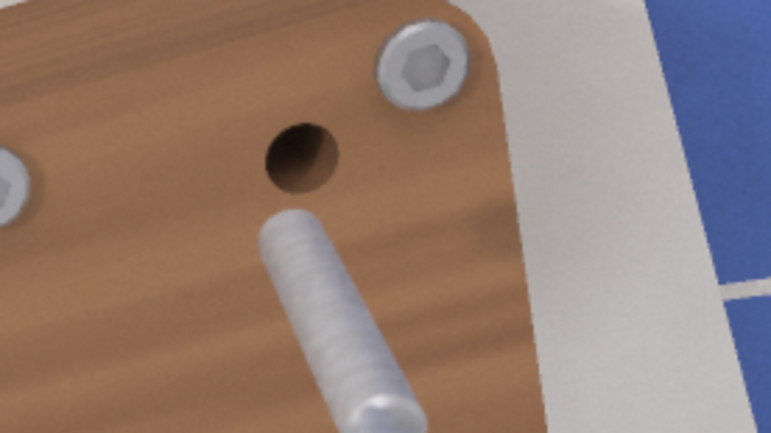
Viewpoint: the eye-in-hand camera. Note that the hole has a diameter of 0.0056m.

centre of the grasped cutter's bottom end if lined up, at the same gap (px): (368, 242)
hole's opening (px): (301, 158)
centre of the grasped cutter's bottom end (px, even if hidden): (289, 237)
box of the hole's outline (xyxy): [265, 123, 338, 193]
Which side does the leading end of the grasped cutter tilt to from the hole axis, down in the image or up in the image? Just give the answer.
up
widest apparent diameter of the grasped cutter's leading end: 55 px
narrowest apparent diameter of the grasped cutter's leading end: 47 px
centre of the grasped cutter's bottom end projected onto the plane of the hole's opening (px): (234, 155)
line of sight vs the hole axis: 19°
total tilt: 5°
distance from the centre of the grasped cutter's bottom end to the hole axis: 5.2 mm
